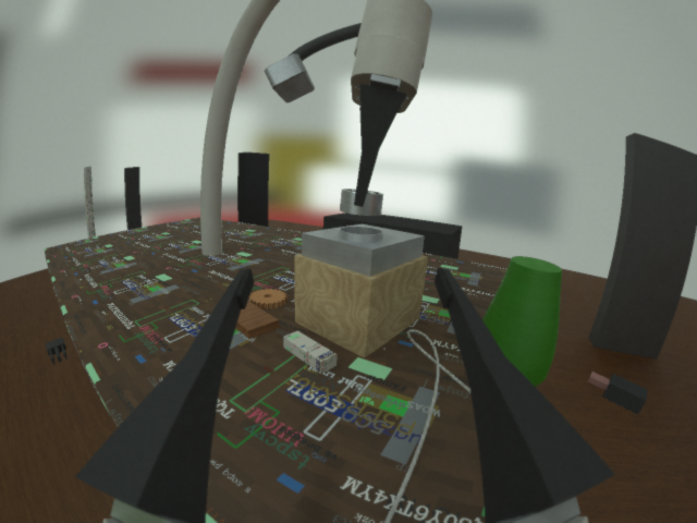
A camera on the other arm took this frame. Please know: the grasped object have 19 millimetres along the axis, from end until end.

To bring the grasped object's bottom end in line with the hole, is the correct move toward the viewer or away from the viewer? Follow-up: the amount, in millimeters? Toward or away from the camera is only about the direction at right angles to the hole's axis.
Can't tell exactly from this view: somewhere between 14 mm toward and 10 mm away. I'd look again from closer, or from another side.

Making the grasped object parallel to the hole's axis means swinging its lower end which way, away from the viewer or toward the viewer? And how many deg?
toward, 2 degrees

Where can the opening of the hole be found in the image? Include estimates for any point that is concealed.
(360, 230)

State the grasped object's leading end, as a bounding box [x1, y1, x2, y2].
[339, 208, 381, 215]

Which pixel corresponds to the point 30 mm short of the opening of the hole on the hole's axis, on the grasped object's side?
(362, 198)

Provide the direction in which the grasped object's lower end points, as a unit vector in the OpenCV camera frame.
[-0.09, 0.94, 0.32]

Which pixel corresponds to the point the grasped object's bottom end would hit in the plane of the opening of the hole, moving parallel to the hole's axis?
(359, 230)
